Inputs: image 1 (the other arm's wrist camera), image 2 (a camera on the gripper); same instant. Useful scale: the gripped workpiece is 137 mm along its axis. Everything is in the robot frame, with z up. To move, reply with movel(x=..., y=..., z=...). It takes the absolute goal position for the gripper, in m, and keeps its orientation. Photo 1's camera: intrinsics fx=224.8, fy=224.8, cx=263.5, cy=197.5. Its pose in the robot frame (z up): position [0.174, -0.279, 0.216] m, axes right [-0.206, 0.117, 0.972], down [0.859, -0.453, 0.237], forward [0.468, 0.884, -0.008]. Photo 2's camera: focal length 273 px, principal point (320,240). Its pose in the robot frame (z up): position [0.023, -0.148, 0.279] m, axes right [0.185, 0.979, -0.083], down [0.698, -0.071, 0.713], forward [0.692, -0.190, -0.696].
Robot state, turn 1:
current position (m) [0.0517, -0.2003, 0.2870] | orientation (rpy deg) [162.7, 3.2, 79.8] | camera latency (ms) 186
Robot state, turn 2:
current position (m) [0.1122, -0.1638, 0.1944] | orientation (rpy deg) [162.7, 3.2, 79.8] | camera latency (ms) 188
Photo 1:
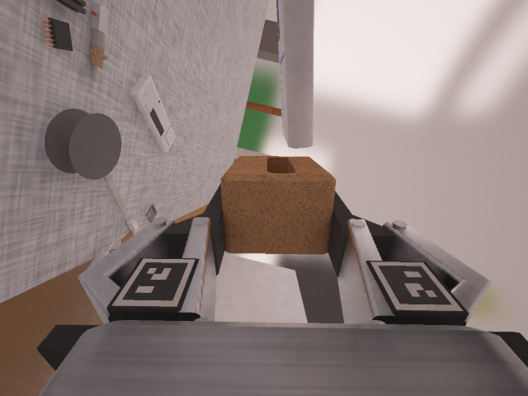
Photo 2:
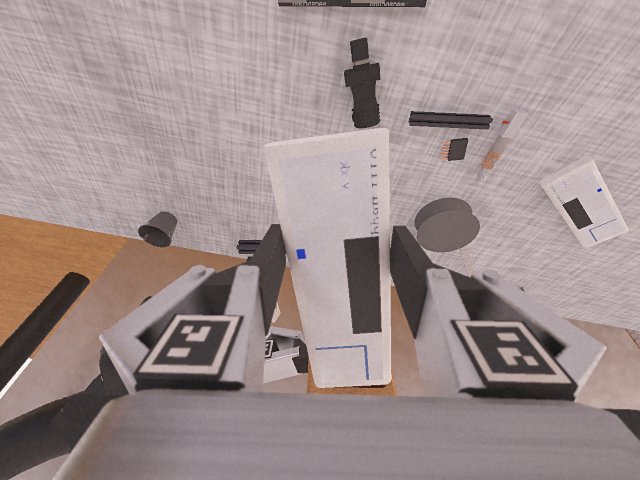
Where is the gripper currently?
[0.1122, -0.1638, 0.1944]
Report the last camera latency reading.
188 ms
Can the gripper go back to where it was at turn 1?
movel(x=0.0517, y=-0.2003, z=0.2870)
